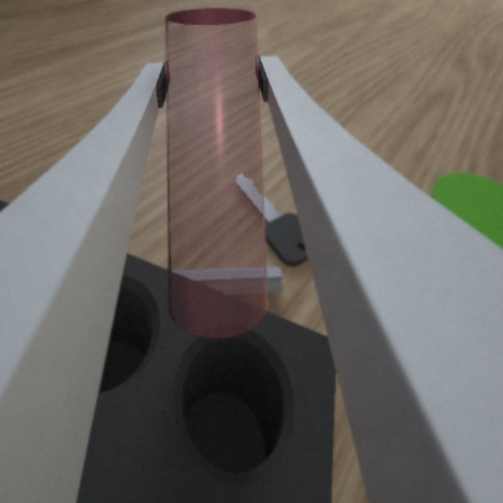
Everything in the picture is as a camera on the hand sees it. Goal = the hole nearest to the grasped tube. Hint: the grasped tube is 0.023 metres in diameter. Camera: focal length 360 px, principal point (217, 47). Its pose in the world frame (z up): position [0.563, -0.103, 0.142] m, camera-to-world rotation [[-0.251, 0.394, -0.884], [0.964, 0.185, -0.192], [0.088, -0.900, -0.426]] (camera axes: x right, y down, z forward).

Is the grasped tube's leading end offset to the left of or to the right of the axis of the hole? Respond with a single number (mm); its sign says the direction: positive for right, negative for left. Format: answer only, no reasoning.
-7
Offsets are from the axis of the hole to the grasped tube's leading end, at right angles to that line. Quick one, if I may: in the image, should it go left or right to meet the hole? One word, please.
right
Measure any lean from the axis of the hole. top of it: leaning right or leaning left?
left
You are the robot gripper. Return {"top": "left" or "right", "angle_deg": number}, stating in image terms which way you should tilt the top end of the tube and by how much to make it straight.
{"top": "right", "angle_deg": 12.5}
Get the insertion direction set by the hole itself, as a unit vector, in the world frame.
[0.00, 0.00, -1.00]
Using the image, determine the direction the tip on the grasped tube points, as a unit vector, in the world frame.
[0.47, 0.23, -0.85]
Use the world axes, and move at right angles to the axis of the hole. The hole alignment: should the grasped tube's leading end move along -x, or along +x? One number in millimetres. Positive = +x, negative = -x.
8
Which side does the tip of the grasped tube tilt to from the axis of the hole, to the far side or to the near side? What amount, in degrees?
near side, 29.5°
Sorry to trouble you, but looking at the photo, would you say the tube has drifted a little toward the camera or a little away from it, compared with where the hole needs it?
away
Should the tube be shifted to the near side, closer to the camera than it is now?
Yes
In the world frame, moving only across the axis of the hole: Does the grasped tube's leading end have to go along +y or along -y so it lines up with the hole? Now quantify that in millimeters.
+y, 7 mm
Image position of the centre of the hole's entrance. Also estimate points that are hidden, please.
(233, 392)
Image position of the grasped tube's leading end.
(218, 307)
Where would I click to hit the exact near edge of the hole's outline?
(222, 466)
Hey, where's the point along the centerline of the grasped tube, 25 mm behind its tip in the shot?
(215, 195)
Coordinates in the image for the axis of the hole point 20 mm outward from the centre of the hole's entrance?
(244, 344)
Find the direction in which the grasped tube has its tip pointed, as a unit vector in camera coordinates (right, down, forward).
[0.03, 0.99, -0.10]
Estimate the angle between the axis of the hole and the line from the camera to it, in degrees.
22.0°
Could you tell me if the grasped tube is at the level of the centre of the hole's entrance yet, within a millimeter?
no
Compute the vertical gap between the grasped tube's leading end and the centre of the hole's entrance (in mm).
15 mm
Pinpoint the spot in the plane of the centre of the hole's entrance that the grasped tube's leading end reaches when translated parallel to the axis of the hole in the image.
(212, 343)
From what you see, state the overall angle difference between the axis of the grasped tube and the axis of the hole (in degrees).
31.8°
